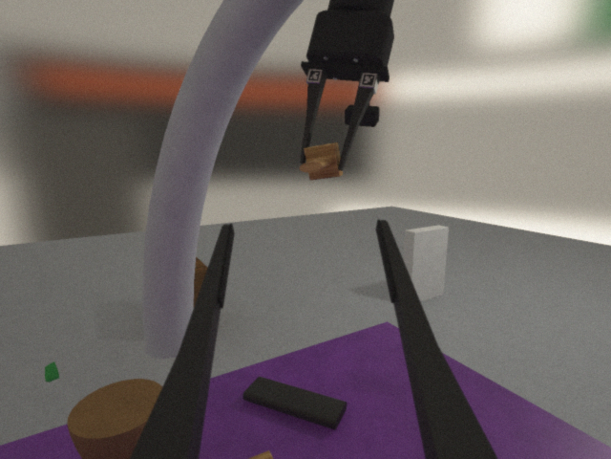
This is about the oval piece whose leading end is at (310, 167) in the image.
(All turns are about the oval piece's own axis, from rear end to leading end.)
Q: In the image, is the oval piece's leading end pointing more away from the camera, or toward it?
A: toward

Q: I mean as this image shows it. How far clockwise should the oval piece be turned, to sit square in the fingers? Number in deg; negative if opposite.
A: 16.2
